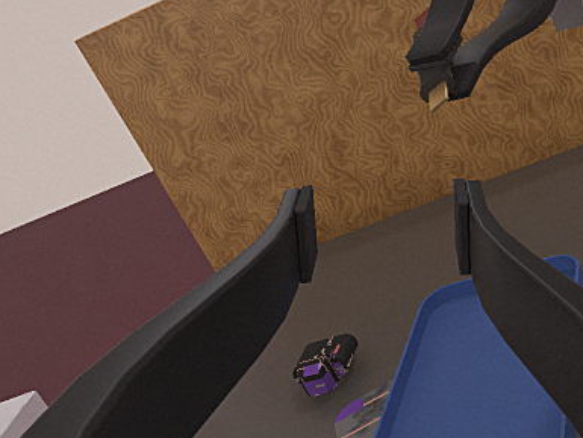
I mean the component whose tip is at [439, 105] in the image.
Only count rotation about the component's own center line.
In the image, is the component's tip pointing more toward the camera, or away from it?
toward
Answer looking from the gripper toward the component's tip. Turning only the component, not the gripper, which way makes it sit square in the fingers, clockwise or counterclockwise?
counterclockwise
